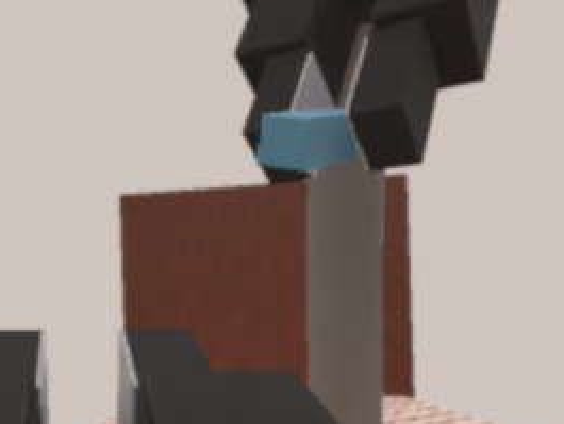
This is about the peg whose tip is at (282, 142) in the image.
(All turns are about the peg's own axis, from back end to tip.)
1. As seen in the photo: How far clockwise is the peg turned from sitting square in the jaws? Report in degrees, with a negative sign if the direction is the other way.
15

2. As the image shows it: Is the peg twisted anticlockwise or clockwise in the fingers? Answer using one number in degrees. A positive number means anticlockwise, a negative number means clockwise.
-15

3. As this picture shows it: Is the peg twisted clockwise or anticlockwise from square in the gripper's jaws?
Clockwise

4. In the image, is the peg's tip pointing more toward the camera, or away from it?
Toward

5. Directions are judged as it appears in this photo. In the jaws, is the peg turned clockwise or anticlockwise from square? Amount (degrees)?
Clockwise, 15°
